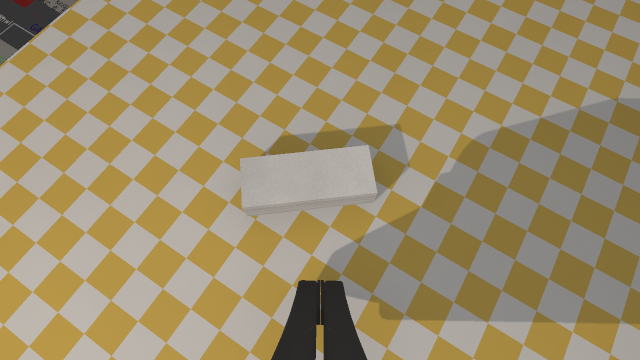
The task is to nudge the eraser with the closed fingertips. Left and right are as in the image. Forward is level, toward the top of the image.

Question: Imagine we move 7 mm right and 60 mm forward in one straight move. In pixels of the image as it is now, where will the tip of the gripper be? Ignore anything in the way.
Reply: [337, 143]

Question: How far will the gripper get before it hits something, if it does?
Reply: About 31 mm

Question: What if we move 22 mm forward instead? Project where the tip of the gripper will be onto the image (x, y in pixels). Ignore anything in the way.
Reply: [320, 228]

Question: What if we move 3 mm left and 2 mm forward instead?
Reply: [312, 283]

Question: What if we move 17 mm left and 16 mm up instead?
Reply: [270, 283]
